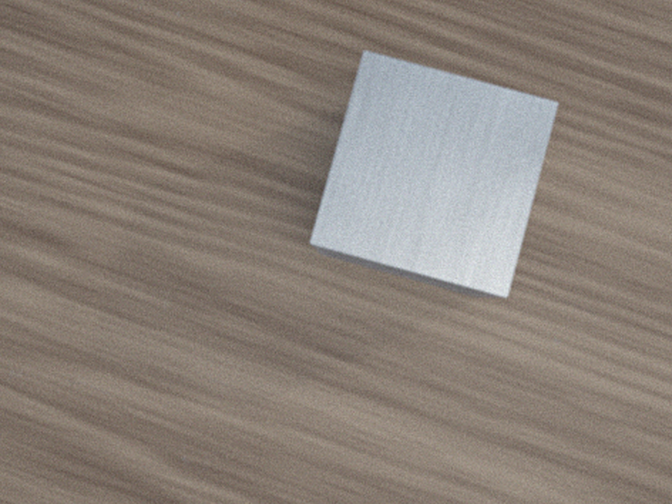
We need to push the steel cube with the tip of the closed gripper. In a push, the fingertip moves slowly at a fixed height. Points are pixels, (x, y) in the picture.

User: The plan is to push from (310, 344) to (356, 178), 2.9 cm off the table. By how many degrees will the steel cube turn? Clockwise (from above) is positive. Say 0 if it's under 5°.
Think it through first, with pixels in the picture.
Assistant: In the picture, it goes mostly up.
The center of mass is at (426, 186).
The push's line passes left of the center of mass.
Pushing up, left of the center of mass, turns it clockwise.
Answer: 41
